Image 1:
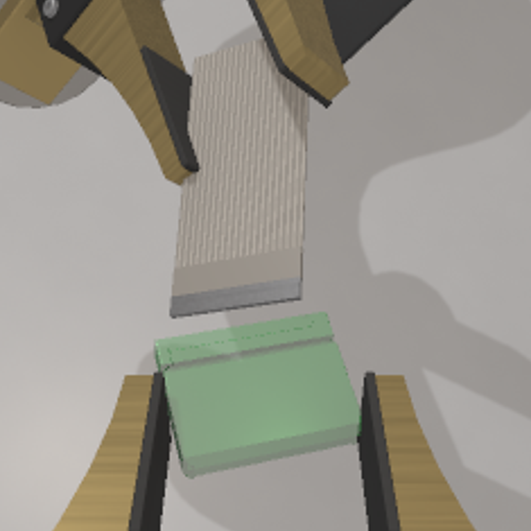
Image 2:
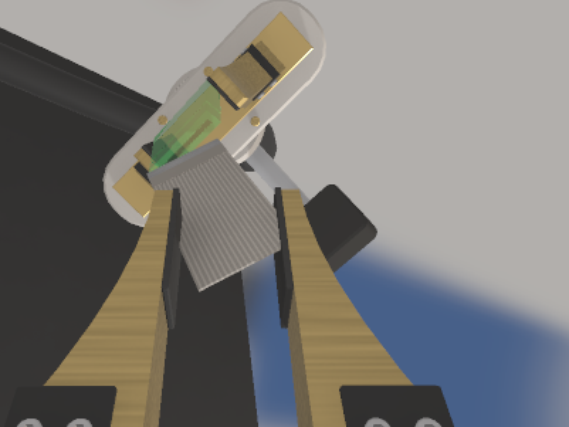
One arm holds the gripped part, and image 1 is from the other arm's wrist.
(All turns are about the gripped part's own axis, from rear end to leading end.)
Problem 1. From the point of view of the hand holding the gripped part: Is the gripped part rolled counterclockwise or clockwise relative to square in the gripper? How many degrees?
counterclockwise, 19.8 degrees

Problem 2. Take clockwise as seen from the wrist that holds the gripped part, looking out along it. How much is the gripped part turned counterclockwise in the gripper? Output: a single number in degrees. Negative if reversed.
19.8

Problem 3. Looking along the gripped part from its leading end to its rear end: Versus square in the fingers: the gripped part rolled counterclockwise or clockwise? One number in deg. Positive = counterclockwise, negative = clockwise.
-19.8
